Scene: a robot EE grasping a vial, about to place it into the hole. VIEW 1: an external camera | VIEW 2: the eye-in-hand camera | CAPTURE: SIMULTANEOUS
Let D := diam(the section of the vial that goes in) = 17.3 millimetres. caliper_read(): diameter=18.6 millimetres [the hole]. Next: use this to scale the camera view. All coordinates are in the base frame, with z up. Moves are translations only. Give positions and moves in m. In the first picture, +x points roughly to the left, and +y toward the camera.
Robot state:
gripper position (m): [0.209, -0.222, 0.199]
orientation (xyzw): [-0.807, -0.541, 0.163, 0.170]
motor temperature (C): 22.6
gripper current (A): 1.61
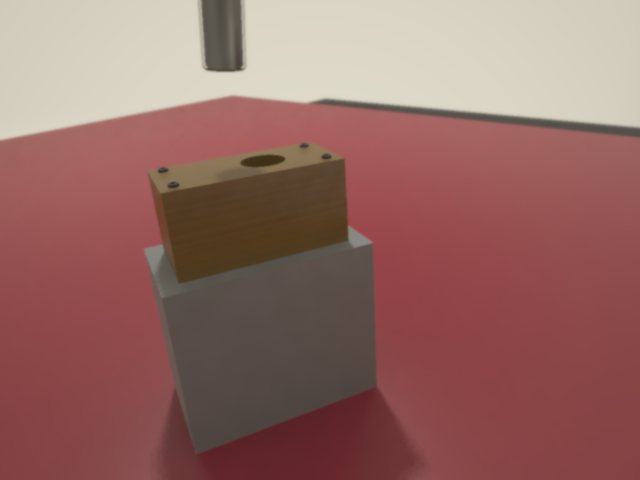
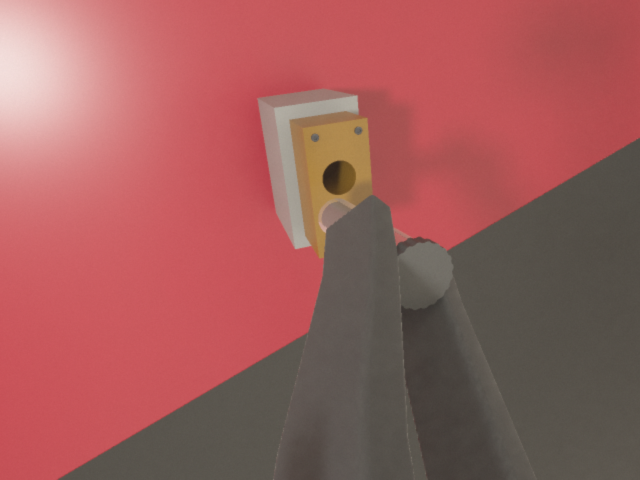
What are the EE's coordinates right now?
[0.209, -0.222, 0.199]

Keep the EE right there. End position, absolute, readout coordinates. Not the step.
[0.209, -0.222, 0.199]
